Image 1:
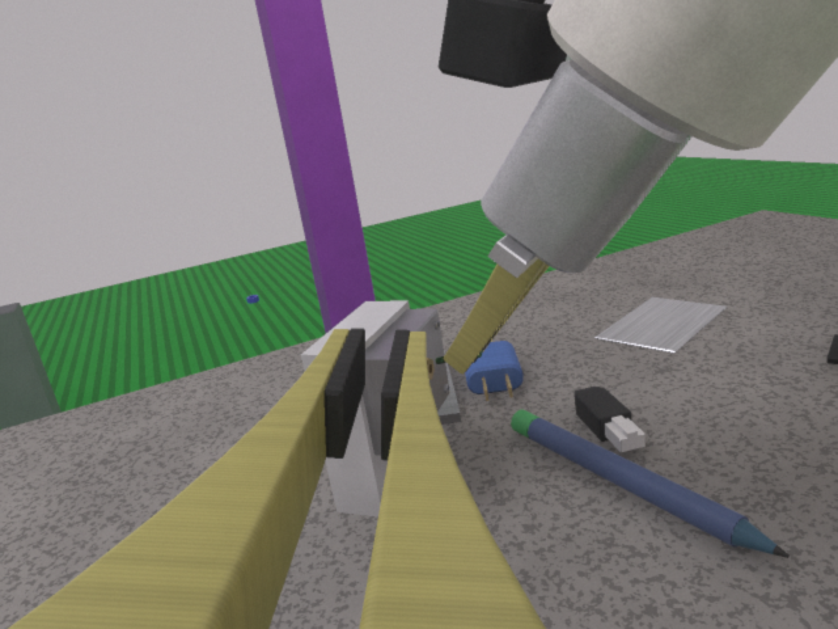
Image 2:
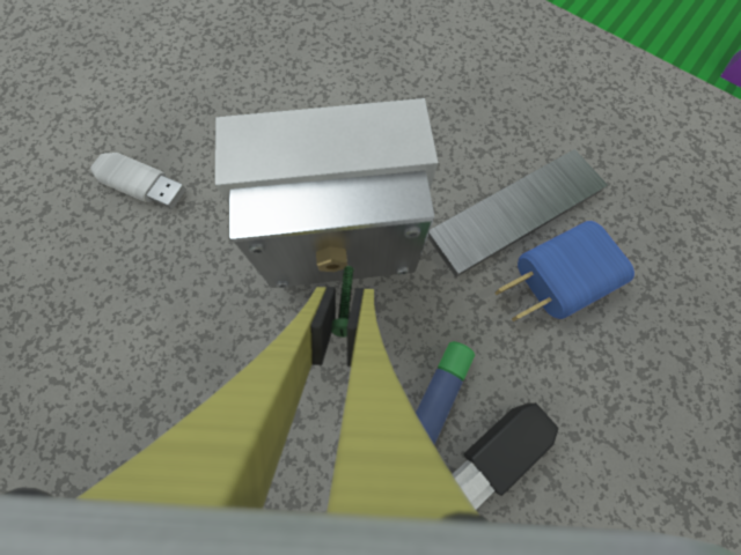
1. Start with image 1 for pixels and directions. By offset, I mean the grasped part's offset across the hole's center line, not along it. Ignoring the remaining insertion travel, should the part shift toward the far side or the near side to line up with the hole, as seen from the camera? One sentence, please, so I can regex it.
It should shift toward the near side.
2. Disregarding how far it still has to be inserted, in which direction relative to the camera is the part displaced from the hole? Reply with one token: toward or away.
away
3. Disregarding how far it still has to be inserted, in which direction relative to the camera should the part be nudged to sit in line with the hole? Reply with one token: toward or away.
toward
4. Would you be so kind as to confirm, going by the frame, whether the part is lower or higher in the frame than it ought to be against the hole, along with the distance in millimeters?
Higher, 3.2 mm
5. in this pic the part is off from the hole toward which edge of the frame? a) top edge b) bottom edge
a
